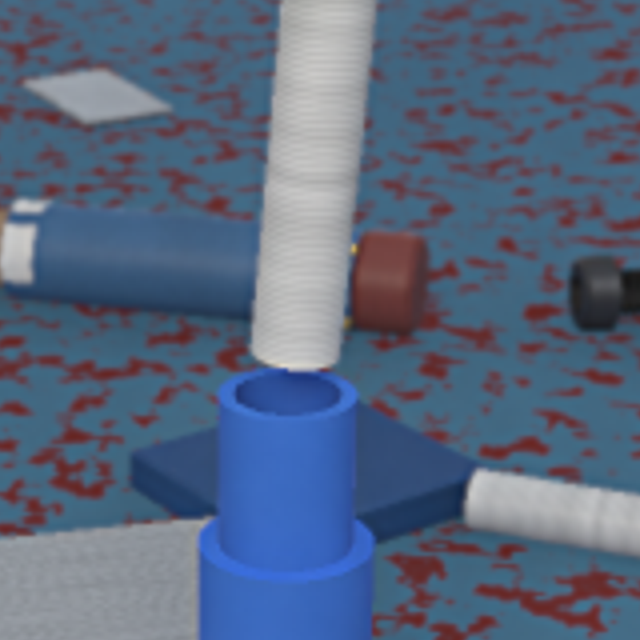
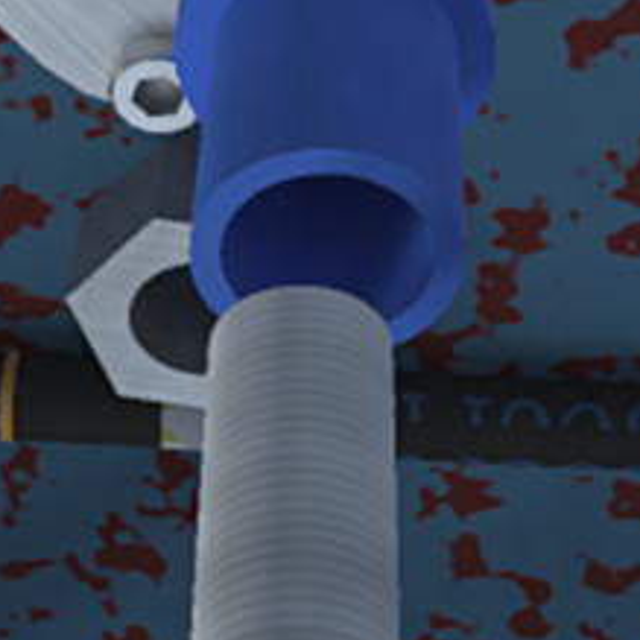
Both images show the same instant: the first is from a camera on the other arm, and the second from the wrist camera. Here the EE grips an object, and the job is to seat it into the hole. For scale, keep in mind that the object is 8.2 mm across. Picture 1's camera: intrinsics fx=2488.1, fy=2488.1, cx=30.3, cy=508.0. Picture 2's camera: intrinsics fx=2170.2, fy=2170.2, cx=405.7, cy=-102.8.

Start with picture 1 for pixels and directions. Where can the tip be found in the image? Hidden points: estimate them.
[295, 352]

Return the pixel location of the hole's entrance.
[287, 393]

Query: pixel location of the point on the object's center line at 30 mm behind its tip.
[326, 31]

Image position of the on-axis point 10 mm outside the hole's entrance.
[289, 292]

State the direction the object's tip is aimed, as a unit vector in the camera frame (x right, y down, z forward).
[-0.04, 0.89, 0.45]

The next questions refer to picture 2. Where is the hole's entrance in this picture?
[327, 256]

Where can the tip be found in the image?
[301, 348]

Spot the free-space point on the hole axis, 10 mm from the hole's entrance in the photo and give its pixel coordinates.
[321, 417]

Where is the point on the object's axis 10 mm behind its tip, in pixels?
[297, 535]

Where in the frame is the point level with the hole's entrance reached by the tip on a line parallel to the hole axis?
[304, 275]

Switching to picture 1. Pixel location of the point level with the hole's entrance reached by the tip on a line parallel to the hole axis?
[294, 400]

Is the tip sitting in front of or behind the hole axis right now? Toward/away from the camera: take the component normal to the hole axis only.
In front

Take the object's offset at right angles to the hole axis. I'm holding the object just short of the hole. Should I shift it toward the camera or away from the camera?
I should shift it away from the camera.

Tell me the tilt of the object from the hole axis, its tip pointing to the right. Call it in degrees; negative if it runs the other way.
-4

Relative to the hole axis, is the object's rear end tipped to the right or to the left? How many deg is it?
Right, 4°

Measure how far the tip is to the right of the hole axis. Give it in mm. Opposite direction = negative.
+1

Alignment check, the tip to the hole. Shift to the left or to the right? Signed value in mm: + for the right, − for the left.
-1
